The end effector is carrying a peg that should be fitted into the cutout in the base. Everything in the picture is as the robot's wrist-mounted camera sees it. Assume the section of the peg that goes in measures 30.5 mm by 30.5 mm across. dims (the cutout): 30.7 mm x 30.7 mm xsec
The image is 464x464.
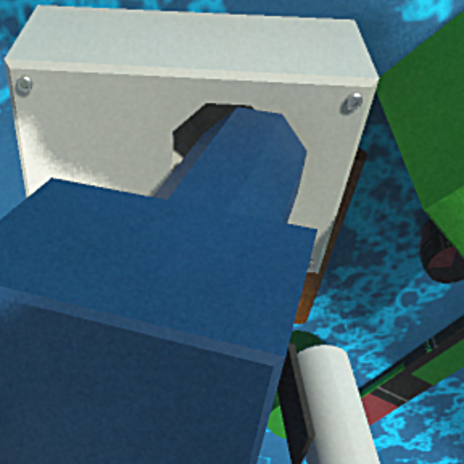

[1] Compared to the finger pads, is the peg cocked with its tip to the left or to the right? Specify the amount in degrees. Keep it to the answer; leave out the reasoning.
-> Right, 20.7°
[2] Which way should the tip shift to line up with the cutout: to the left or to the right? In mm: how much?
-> Left, 8 mm
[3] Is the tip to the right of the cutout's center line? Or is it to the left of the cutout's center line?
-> Right
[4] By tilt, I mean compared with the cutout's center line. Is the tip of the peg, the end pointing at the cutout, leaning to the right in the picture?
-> Yes
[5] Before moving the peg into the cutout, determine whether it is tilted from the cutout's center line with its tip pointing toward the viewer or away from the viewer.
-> Away
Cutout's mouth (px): [222, 154]
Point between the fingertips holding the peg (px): [131, 363]
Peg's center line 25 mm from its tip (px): [232, 197]
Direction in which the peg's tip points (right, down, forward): [0.33, -0.60, 0.73]
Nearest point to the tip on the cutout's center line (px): [222, 162]
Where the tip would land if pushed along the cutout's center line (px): [250, 155]
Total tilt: 16.7°
